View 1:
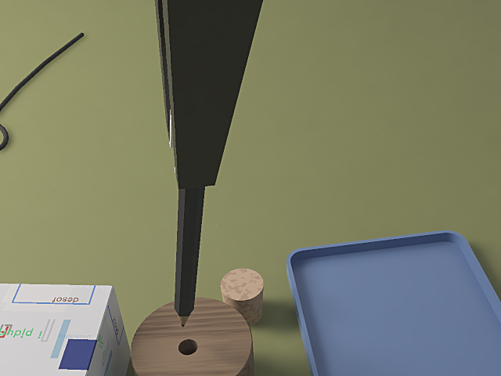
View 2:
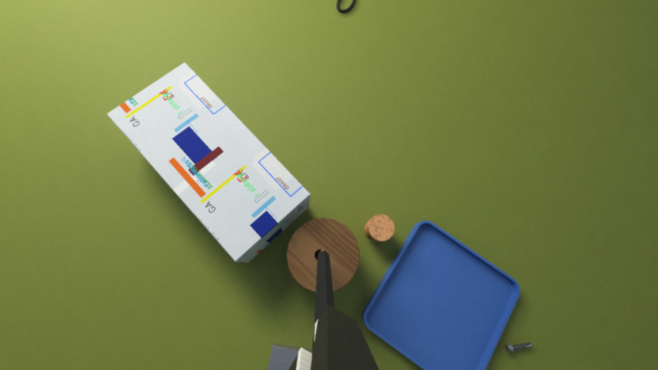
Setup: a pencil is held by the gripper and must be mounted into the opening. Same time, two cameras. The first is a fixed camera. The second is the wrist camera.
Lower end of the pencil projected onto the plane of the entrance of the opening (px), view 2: x=322, y=250
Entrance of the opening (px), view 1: x=188, y=347
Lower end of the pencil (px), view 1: x=182, y=326
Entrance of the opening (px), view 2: x=320, y=255
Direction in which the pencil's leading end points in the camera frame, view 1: [-0.11, 0.58, 0.80]

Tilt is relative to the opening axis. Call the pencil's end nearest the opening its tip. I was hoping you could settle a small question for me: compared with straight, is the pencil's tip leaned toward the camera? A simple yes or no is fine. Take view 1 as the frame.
No

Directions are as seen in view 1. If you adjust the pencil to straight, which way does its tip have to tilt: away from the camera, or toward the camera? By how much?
Toward the camera, 16 degrees
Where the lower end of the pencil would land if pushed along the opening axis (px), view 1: x=185, y=340
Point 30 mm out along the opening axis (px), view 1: x=181, y=308
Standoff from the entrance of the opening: 11 mm
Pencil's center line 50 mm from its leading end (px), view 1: x=186, y=278

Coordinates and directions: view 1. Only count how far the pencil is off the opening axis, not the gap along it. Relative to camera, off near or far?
Far

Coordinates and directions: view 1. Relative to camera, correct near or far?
Near
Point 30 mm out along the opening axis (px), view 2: x=322, y=254

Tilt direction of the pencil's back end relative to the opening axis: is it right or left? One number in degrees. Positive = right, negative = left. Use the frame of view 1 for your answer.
+6

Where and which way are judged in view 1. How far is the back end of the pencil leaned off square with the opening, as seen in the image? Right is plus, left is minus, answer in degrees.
6°
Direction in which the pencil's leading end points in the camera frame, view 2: [-0.03, -0.03, 1.00]
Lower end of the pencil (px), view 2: x=323, y=249

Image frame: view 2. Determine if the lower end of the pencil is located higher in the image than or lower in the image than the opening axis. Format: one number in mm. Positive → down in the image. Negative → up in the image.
-4
